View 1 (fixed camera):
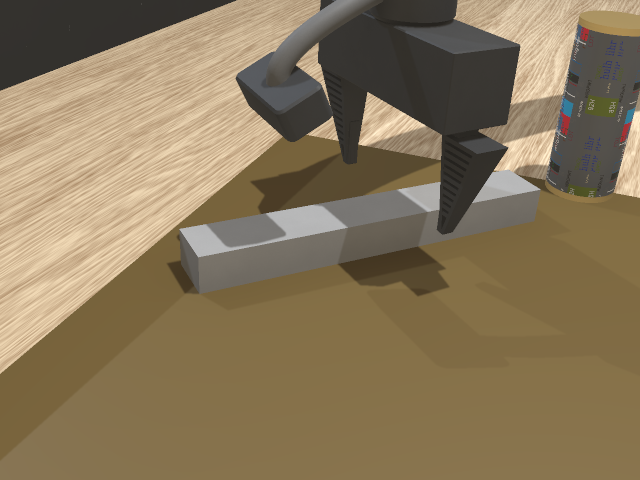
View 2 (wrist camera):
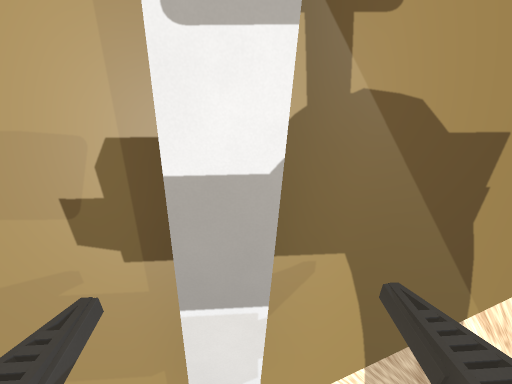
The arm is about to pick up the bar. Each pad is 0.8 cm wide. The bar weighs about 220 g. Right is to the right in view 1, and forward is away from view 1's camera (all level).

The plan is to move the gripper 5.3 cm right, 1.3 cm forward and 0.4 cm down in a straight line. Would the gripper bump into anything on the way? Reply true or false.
false
